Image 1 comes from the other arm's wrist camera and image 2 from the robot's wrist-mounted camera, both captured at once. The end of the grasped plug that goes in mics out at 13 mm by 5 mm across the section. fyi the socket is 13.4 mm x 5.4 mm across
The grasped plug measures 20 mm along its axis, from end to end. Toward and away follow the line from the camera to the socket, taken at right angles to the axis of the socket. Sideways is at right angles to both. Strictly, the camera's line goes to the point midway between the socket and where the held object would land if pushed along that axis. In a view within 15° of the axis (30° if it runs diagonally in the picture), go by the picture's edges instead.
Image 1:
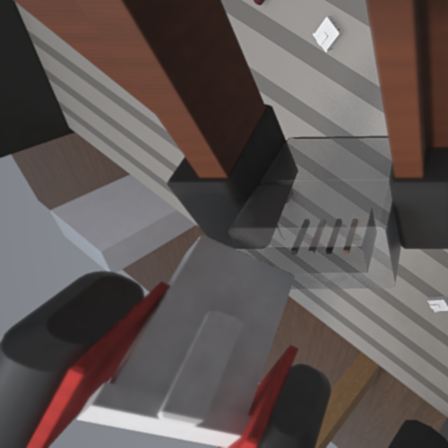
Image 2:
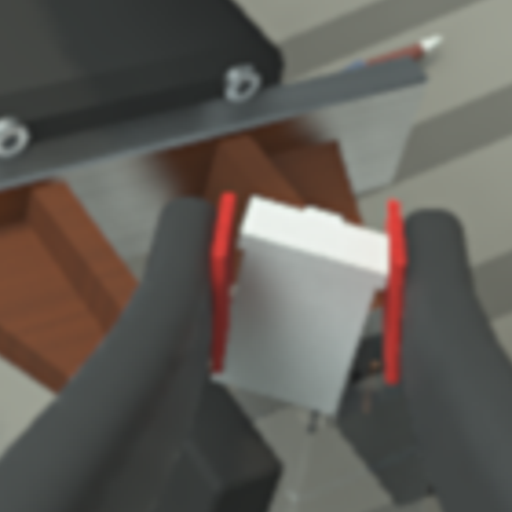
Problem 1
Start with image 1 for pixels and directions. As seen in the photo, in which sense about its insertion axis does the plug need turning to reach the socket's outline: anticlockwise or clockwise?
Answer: anticlockwise
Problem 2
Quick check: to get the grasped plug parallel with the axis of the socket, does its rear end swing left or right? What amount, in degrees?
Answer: 3 degrees left
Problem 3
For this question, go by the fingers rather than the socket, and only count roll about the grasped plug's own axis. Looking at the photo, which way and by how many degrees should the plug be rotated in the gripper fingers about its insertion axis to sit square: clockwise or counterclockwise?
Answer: counterclockwise, 8°
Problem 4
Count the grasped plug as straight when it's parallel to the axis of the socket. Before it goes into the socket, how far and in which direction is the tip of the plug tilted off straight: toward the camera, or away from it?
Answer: 5° toward the camera
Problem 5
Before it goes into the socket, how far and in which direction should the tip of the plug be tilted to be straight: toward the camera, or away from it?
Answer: 5° away from the camera
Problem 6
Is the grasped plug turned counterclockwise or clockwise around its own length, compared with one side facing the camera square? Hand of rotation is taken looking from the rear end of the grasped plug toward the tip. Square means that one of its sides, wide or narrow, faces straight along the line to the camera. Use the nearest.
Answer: clockwise
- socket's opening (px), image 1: (316, 260)
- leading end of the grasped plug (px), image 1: (243, 262)
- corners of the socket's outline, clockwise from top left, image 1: (262, 247), (361, 246), (367, 272), (275, 273)
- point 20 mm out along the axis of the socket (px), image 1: (261, 411)
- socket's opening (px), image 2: (351, 363)
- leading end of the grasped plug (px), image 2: (276, 382)
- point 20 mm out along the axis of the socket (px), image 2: (384, 210)
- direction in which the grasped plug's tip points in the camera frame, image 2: [-0.18, 0.80, 0.56]
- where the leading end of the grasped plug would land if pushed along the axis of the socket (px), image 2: (275, 387)
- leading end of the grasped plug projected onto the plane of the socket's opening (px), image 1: (245, 258)
